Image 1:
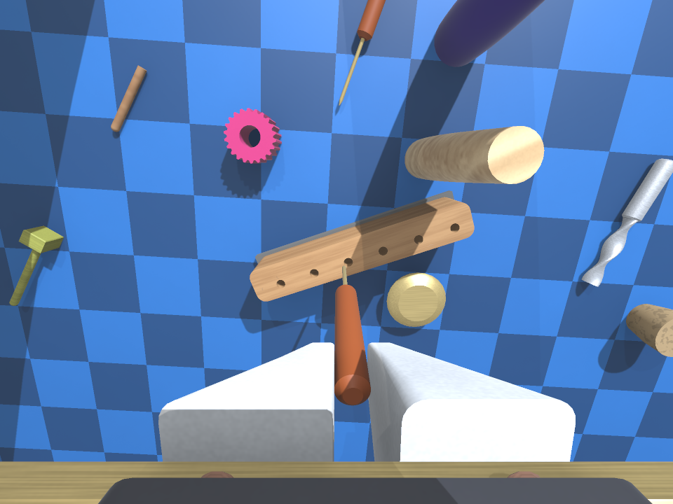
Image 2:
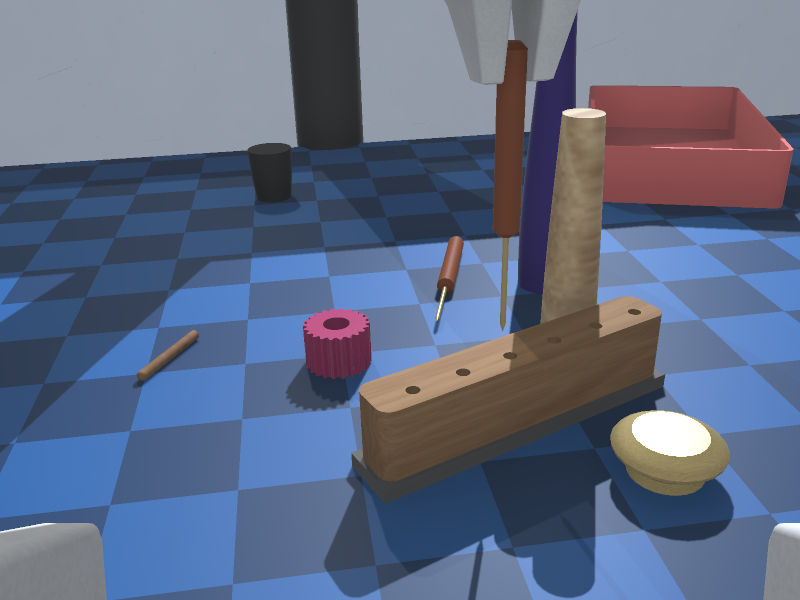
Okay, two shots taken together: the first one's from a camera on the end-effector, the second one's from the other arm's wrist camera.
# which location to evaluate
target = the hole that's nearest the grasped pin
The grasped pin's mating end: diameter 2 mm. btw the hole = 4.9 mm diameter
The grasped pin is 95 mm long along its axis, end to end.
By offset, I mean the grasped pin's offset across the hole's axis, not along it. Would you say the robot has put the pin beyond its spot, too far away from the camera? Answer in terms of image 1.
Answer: No
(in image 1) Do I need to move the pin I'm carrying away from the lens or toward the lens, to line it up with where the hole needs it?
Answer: I need to move it away from the lens.
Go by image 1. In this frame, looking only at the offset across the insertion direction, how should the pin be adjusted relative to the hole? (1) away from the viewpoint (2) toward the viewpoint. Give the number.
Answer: 1
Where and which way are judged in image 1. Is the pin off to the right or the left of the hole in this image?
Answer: The left
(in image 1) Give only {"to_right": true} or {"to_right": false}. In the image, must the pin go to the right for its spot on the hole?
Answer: {"to_right": true}
